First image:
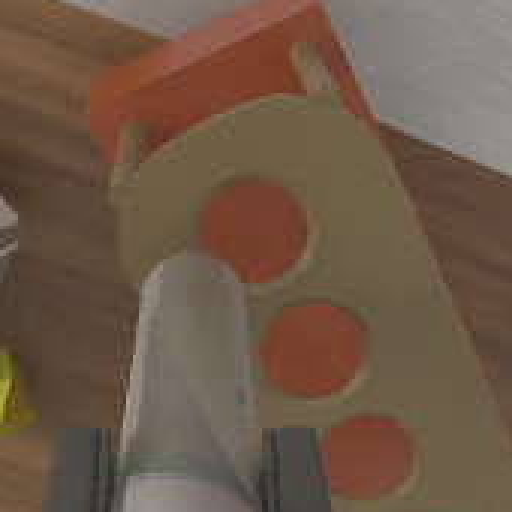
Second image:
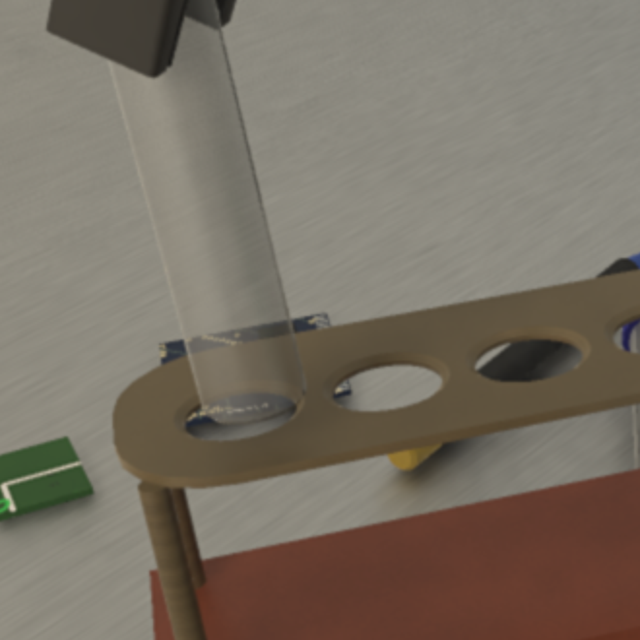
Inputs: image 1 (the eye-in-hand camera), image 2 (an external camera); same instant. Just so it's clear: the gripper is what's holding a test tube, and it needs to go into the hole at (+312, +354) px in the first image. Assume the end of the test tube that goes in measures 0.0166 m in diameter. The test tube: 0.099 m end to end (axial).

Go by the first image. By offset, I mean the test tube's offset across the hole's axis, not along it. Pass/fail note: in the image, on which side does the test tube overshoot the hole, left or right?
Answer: Left

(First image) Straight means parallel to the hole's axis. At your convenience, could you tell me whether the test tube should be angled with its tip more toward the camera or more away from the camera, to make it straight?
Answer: Toward

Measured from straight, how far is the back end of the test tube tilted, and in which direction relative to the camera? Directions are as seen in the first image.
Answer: 2°, toward the camera

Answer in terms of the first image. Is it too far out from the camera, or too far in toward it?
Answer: Too far in toward the camera, 17 mm.
